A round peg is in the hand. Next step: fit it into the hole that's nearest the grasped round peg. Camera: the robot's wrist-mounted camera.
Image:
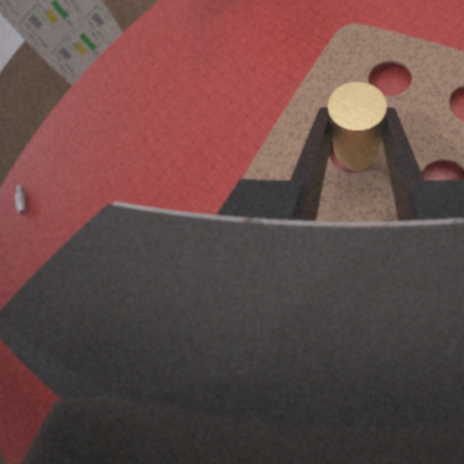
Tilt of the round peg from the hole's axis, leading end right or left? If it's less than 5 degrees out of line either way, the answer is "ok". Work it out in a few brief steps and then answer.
Leading end at [357, 158]
30 mm back along its center line: [357, 129]
If it were straight, that would be at [348, 131]
The difference has a component of 8.8 px right
At about 2.3 px/mm, that's 8.8 / 2.3 = 3.8 mm
Its tail end leans asin(3.8 / 30) = 7° that way, so its leading end points left
Final answer: left

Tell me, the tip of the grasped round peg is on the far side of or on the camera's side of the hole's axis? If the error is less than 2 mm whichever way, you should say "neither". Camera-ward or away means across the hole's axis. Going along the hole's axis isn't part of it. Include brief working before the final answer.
Leading end at [357, 158], hole at [353, 149]
Gap along the axis ≈ 1.1 mm
Pushed straight in, it lands at [357, 159]
Its miss has a component of 10.4 px towards the camera
Scale that way ≈ 1.73 px/mm
Offset = 10.4 / 1.73 = 6.0 mm
Final answer: camera's side
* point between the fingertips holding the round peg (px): [357, 123]
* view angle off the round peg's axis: 25 degrees
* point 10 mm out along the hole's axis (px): [350, 141]
